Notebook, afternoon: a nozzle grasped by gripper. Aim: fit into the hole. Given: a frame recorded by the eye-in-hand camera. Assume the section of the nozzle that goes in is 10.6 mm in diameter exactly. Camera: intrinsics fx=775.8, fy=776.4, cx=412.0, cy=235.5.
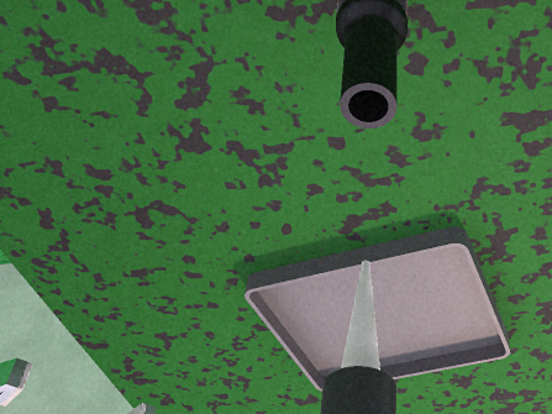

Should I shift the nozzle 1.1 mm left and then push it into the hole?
No. Tilt the nozzle's tail end 2.1 deg to the near side, pivoting on its leading end. Then make that move, and push it straight in.
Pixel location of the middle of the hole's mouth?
[368, 106]
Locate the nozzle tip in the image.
[365, 262]
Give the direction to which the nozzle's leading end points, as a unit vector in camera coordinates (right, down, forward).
[0.00, -0.76, 0.65]
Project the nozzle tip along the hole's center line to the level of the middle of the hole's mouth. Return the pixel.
[371, 108]
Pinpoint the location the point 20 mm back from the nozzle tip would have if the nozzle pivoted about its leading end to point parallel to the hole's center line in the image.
[363, 321]
